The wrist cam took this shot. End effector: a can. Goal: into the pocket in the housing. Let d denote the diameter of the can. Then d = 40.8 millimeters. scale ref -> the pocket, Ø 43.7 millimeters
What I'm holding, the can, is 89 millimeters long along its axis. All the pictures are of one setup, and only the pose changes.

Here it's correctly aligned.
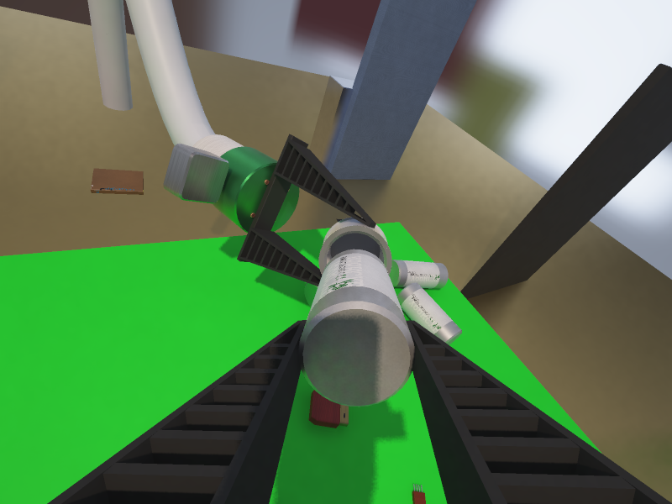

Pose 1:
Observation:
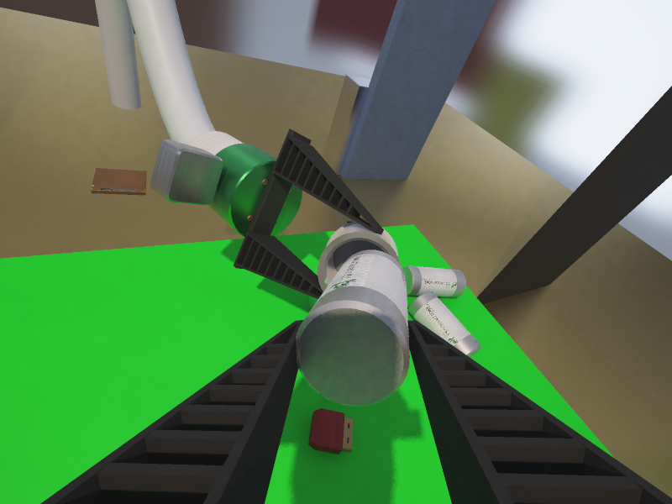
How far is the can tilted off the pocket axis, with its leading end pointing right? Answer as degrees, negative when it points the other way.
5
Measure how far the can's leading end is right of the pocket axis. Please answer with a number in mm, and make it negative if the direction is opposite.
8.5
